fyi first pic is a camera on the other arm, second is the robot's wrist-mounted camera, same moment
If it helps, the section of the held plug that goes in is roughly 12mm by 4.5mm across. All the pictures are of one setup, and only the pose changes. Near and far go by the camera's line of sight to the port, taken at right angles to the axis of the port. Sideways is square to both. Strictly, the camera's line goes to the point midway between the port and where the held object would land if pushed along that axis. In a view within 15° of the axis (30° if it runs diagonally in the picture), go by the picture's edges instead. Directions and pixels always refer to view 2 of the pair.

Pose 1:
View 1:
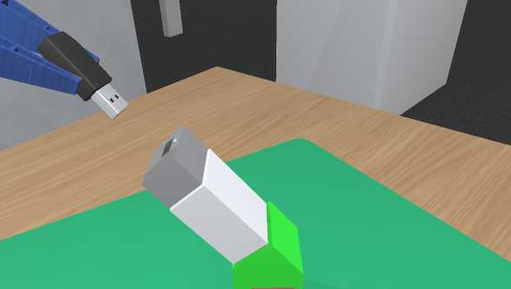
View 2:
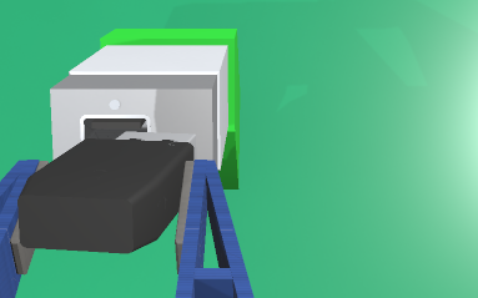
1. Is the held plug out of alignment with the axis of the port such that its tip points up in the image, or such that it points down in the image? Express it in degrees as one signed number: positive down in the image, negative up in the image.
0

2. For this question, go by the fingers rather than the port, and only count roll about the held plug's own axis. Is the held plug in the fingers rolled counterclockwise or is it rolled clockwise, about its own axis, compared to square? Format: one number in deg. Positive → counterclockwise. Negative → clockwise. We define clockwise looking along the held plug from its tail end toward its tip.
0

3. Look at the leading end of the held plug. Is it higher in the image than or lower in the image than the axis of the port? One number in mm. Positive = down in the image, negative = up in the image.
-3.9

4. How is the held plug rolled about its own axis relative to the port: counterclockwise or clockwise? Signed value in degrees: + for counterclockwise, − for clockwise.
0

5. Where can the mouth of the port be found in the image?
(115, 130)

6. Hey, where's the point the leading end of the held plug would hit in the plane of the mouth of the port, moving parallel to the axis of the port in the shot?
(177, 111)

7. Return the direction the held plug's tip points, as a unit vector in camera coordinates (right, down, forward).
[0.15, -0.18, 0.97]

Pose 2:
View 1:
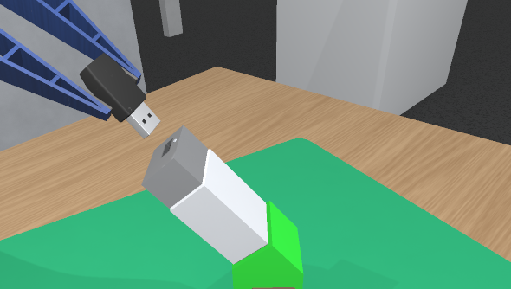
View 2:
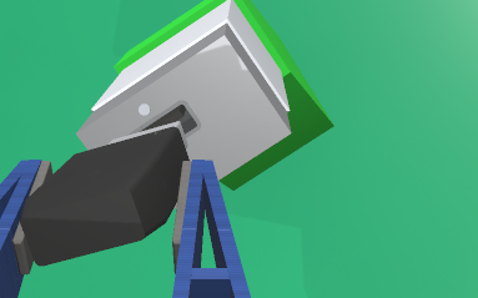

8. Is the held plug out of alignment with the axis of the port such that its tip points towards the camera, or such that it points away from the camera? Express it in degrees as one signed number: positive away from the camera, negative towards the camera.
-3

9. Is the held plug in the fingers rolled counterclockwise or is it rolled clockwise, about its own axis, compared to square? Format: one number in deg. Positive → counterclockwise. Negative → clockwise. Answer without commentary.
17

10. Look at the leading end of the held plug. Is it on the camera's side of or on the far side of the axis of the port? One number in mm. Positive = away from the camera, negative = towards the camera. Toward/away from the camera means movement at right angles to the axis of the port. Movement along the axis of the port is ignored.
-0.8

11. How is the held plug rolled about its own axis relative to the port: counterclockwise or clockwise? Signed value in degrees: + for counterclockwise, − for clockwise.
-17

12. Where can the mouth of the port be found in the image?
(161, 133)

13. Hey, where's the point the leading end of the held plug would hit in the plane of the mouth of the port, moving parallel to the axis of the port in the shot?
(156, 126)

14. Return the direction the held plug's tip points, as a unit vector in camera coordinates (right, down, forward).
[0.08, -0.20, 0.98]

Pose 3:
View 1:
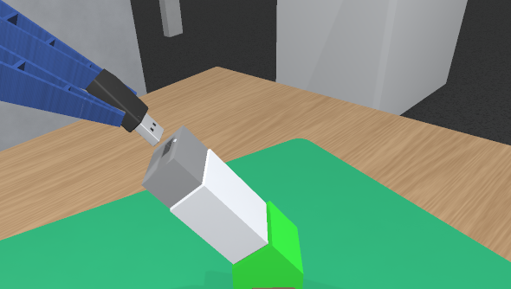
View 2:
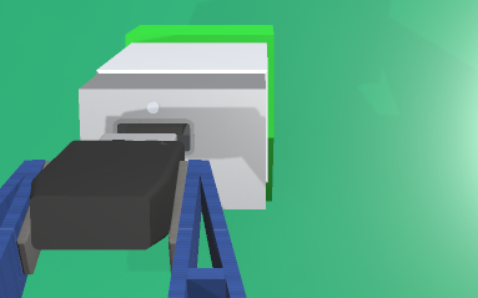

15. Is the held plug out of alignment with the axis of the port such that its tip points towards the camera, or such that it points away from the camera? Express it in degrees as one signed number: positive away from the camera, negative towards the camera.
0

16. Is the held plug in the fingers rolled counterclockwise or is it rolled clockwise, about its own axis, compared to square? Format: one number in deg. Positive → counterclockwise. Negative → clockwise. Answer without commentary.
0

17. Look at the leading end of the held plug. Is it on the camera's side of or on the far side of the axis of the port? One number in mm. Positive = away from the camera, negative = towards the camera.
0.9

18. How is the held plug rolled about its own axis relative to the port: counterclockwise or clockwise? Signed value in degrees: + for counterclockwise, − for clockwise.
0

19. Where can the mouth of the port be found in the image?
(153, 137)

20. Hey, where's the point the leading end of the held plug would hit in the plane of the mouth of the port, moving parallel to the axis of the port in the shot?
(145, 138)

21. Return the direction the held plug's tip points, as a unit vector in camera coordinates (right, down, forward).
[0.01, -0.17, 0.99]

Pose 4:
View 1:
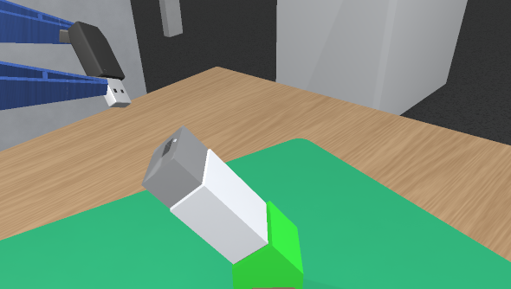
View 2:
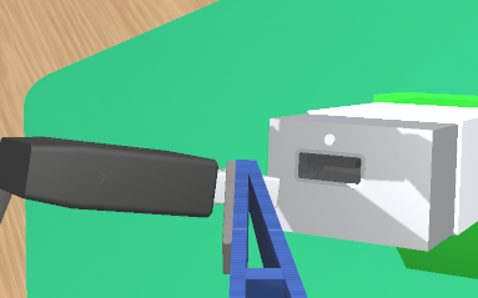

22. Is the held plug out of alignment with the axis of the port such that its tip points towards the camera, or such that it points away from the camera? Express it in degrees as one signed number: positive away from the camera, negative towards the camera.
-27

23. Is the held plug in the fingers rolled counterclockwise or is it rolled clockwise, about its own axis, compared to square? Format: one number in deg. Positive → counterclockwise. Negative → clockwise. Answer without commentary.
-14

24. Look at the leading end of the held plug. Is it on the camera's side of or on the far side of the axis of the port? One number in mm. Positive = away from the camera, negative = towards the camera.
-0.1

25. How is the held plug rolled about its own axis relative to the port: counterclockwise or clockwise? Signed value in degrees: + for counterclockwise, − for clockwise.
0

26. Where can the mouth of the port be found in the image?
(329, 168)

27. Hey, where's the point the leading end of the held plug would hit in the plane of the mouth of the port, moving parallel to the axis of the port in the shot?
(329, 168)

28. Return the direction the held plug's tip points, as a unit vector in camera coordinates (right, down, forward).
[0.84, 0.14, 0.53]

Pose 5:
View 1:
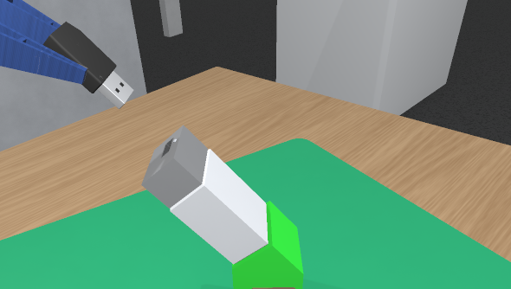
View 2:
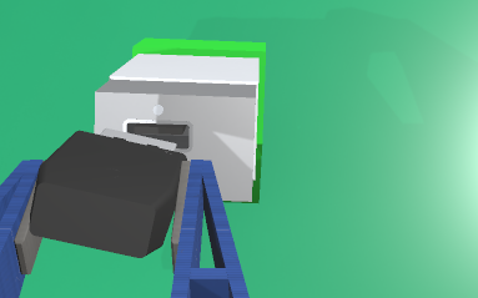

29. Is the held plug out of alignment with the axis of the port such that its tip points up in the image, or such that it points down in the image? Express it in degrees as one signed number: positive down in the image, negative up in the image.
0

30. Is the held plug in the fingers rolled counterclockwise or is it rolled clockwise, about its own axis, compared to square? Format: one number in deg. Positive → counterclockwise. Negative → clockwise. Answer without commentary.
-13

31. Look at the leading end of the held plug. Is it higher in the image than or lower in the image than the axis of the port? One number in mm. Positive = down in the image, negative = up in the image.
-3.9

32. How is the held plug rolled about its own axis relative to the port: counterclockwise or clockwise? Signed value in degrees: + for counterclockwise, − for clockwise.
-11

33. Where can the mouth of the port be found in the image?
(157, 135)

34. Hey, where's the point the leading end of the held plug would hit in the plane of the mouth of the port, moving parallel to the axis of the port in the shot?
(159, 116)

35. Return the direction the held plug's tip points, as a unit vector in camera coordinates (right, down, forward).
[0.00, -0.15, 0.99]

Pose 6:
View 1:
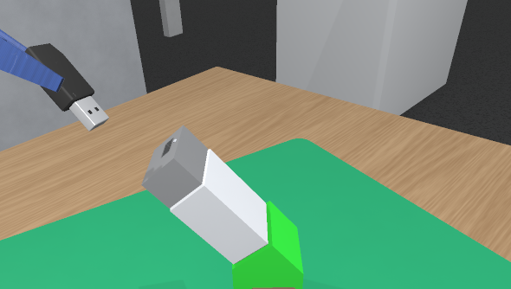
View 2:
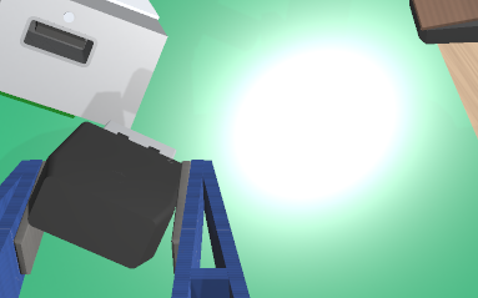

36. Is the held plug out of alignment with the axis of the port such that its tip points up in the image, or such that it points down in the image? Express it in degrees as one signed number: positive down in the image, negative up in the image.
6

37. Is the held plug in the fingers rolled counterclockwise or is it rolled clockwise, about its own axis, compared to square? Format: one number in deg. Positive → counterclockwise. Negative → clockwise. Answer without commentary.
-25

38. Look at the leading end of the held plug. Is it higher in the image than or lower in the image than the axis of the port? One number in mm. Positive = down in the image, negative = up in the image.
11.3

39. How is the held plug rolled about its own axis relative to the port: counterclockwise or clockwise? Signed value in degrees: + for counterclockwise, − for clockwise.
-2

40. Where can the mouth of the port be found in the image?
(59, 42)

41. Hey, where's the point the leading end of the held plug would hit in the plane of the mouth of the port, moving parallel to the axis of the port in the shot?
(122, 94)

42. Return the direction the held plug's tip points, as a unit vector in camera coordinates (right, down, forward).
[0.00, -0.17, 0.99]
